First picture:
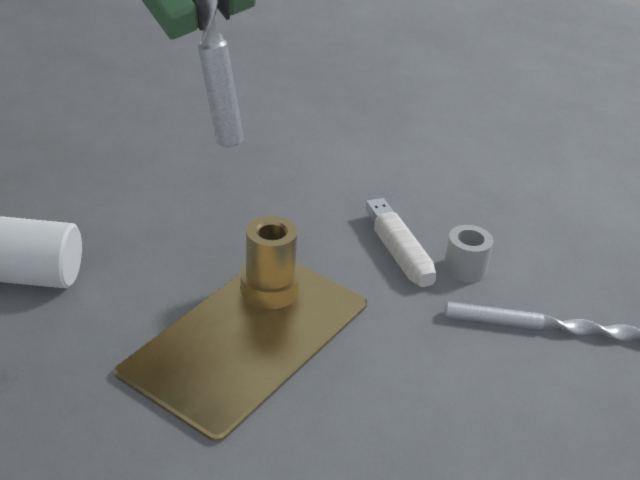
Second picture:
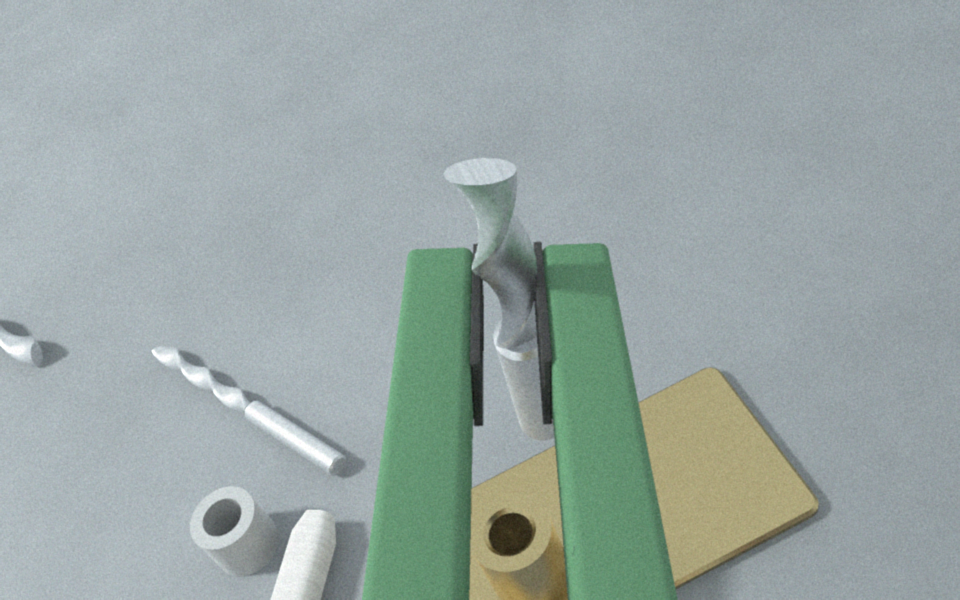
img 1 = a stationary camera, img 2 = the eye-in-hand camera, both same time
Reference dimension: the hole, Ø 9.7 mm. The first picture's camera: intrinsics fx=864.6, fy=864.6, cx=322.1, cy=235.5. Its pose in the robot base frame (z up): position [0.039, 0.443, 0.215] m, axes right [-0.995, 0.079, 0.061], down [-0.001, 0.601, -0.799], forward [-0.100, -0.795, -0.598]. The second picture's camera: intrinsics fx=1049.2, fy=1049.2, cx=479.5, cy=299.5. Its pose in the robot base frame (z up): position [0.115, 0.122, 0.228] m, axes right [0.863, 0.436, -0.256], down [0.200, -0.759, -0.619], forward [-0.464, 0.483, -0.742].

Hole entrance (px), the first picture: (271, 230)
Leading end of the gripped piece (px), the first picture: (230, 142)
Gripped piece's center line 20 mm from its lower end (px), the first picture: (219, 83)
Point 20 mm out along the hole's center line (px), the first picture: (273, 183)
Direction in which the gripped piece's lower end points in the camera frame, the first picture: [0.11, 0.85, 0.52]
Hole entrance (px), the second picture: (509, 531)
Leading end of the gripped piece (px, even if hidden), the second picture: (543, 419)
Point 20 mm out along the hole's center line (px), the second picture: (485, 485)
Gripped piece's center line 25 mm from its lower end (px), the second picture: (527, 357)
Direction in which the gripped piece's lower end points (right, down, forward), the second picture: [0.15, 0.50, 0.85]
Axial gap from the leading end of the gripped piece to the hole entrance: 40.5 mm
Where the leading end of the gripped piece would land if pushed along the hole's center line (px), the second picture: (584, 523)
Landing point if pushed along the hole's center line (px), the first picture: (230, 242)
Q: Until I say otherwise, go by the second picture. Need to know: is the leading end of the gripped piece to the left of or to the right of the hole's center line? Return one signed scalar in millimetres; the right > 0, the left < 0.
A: 15.2
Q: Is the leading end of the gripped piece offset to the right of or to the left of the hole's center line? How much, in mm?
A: Right, 15.2 mm
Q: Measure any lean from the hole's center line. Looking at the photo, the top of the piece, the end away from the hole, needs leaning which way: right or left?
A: left
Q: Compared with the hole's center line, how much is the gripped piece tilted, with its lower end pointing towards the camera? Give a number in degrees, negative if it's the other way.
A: -11
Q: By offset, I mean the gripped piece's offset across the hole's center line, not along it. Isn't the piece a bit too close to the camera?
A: Yes
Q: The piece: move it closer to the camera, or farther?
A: Farther
